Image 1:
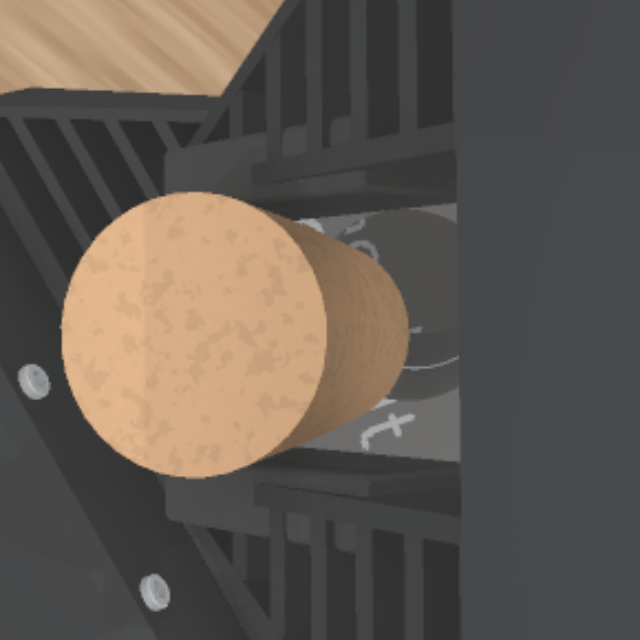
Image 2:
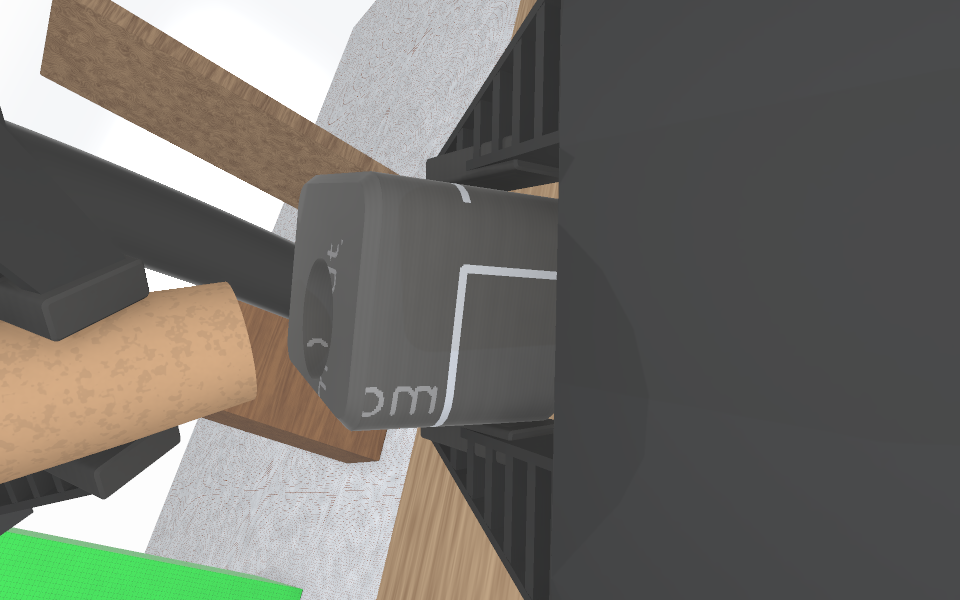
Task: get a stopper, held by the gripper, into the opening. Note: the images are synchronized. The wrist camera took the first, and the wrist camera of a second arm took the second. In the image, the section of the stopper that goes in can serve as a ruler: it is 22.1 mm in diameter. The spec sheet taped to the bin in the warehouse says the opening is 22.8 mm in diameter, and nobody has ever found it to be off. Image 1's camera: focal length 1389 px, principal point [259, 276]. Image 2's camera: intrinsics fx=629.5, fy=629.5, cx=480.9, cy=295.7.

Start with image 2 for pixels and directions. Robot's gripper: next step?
Swing the stopper's back end 15 degrees toward the top of the picture, pivoting on its tip. Move the stopper 4.2 mm toward the top of the picture and 7.3 mm to the far side. Then slide it straight in.
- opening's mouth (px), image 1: [405, 306]
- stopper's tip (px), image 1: [318, 333]
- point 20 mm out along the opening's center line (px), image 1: [393, 343]
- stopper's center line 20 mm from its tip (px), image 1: [258, 333]
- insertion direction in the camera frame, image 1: [0.16, -0.17, 0.97]
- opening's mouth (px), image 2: [316, 318]
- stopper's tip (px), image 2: [239, 340]
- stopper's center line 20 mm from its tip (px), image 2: [100, 373]
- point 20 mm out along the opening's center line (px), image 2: [199, 314]
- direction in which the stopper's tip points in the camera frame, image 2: [0.84, -0.21, 0.50]
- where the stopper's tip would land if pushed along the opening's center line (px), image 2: [325, 342]
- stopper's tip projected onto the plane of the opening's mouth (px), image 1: [333, 307]
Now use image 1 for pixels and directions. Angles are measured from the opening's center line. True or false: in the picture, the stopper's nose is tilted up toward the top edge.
False
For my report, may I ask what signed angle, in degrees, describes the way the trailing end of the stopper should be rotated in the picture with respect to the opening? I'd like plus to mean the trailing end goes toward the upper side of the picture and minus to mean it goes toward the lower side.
-12°
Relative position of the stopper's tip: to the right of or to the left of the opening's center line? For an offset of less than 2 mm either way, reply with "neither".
left
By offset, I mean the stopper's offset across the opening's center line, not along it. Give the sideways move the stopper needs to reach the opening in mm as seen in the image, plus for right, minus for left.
+8.4 mm
